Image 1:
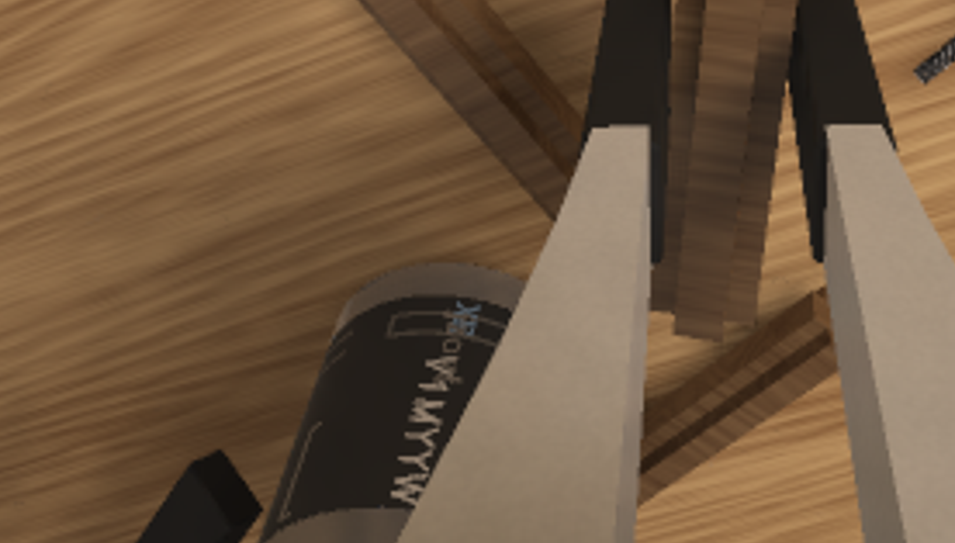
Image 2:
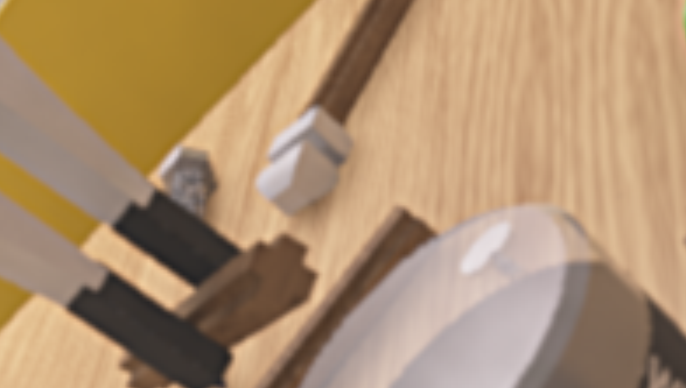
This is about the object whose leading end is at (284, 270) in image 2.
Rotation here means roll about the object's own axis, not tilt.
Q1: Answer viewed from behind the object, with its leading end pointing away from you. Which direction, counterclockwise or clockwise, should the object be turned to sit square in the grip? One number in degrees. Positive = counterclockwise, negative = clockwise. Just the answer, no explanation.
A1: 7.0
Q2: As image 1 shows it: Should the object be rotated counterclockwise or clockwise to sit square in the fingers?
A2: Counterclockwise
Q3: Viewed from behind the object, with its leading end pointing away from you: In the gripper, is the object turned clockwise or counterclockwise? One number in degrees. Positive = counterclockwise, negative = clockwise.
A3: -7.0
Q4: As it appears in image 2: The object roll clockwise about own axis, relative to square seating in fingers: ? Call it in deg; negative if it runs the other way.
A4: -7.0
